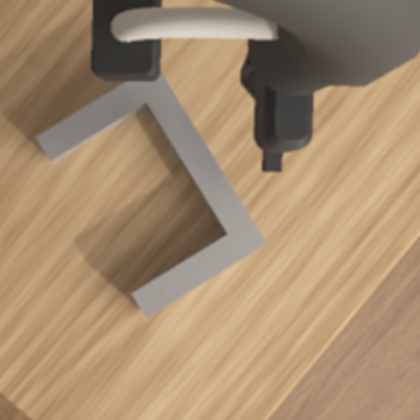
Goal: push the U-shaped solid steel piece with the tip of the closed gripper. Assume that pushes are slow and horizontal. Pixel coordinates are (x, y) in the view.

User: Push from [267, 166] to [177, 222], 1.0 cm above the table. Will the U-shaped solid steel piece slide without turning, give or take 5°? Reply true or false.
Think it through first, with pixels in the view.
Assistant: In the view, it goes mostly left.
The center of mass is at [167, 180].
The push's line passes below the center of mass.
Pushing left, below the center of mass, turns it clockwise.
Answer: false
